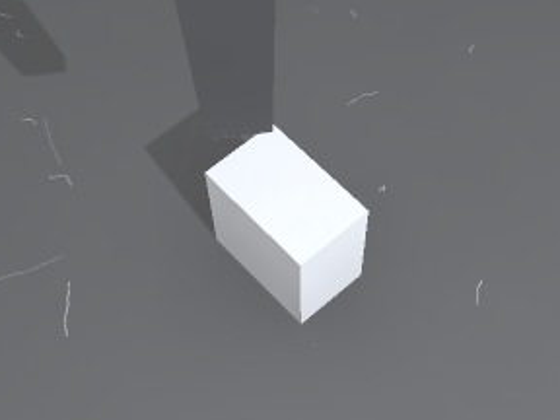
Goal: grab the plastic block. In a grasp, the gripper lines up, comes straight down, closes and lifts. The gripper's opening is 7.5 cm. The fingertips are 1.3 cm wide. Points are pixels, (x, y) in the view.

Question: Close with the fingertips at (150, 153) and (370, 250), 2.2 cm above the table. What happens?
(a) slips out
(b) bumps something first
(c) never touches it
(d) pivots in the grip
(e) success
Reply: e
